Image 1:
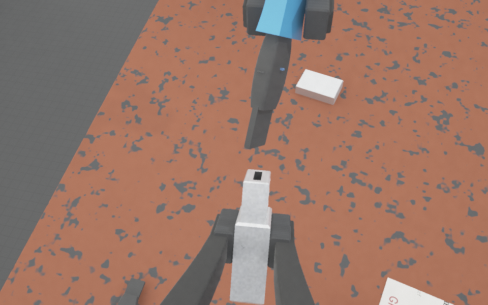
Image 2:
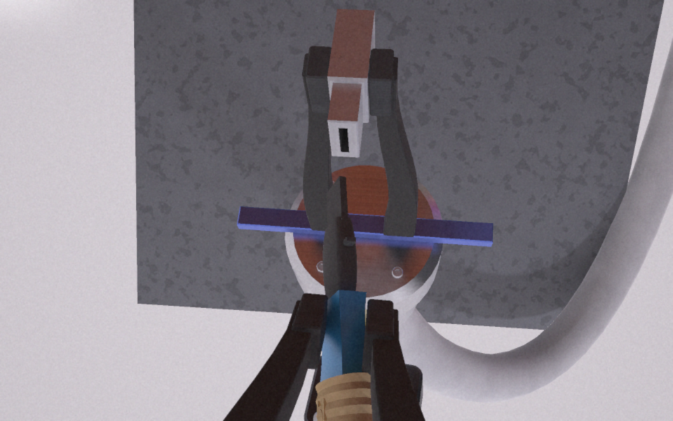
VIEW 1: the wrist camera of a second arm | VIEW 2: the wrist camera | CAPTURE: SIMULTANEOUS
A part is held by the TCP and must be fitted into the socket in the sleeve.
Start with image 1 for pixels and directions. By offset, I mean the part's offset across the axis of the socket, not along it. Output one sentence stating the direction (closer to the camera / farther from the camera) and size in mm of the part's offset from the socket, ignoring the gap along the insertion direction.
The part is 6 mm closer to the camera.

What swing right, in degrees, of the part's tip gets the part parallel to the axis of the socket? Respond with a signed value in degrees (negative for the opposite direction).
+8.1

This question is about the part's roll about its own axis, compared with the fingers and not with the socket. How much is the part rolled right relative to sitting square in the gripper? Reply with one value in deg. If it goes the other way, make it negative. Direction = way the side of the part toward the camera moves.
-20.4

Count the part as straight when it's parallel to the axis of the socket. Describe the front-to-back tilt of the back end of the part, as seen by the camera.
Leaning toward the camera

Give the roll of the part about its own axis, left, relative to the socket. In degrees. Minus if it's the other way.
+22.8

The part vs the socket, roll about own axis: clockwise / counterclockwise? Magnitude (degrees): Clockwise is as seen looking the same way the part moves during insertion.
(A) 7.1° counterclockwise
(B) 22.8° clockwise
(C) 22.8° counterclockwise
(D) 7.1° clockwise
B

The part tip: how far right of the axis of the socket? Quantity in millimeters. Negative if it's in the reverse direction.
-2

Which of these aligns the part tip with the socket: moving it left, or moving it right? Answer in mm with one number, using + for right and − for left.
+2

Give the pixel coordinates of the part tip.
(254, 146)

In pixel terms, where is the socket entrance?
(257, 175)

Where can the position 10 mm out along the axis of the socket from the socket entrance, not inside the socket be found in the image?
(260, 145)

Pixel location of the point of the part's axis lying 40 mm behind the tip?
(284, 14)

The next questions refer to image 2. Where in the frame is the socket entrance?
(344, 140)

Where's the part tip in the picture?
(336, 185)

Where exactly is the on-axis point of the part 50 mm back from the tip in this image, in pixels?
(343, 364)

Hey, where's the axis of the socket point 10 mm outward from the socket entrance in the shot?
(340, 170)

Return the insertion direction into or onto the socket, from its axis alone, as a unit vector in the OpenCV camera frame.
[0.11, -0.88, 0.47]

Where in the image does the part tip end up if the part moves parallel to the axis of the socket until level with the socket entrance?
(340, 152)

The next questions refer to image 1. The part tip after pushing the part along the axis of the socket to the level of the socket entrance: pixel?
(252, 180)
